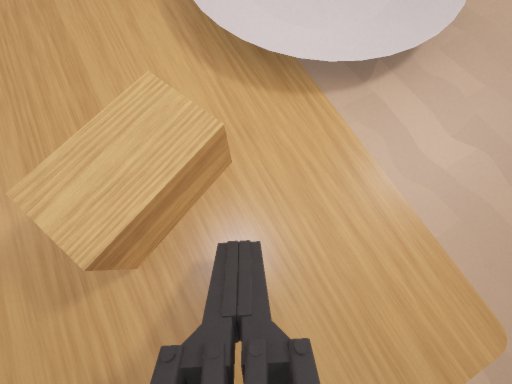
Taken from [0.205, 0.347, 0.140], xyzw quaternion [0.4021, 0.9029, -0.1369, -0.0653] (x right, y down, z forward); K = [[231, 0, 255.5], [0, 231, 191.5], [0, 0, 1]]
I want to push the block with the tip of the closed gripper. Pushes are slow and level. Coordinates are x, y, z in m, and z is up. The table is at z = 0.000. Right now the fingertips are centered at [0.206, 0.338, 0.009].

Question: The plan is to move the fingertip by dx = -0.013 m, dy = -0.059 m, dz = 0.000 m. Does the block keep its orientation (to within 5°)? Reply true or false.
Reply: false
